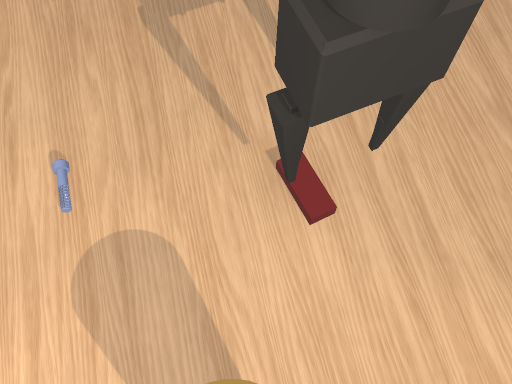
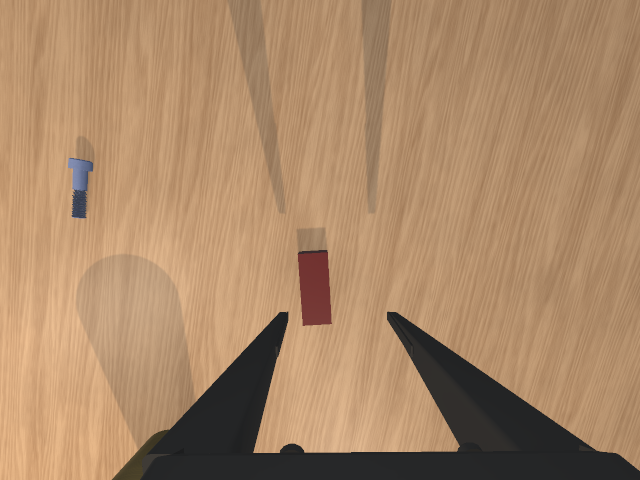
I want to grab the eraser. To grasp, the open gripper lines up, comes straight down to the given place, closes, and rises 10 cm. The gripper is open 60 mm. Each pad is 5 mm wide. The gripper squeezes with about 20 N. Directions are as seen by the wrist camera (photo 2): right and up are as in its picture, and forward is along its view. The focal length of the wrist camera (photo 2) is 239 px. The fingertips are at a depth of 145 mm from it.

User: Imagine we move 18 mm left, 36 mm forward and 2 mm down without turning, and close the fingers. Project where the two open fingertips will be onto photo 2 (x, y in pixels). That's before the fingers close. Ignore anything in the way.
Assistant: [271, 302] and [350, 302]

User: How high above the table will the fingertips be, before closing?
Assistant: 8 mm

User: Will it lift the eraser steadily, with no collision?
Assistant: Yes

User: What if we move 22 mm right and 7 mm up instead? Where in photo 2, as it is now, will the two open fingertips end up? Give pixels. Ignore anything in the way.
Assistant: [325, 303] and [423, 303]
